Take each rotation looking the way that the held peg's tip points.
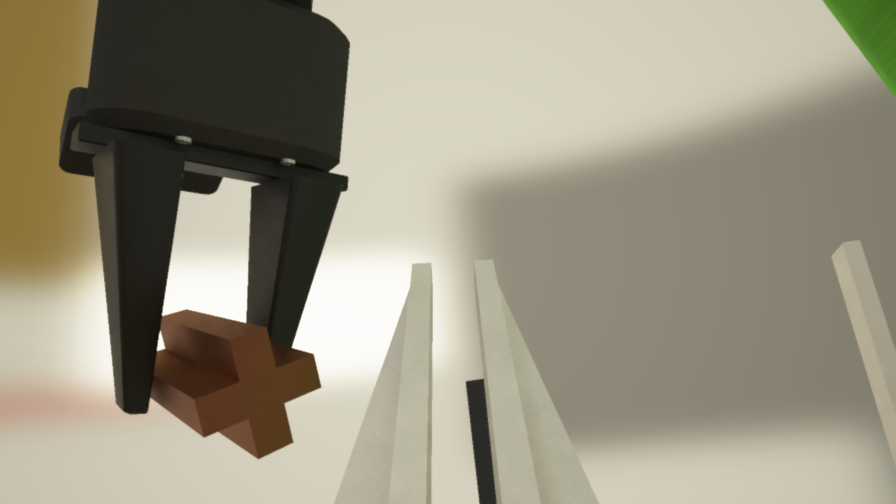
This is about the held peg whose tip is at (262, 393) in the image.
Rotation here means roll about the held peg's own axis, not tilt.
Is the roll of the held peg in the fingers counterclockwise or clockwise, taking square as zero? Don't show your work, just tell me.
Clockwise

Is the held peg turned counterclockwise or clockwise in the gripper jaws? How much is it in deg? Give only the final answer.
Clockwise, 19°

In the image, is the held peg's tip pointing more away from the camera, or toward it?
Toward
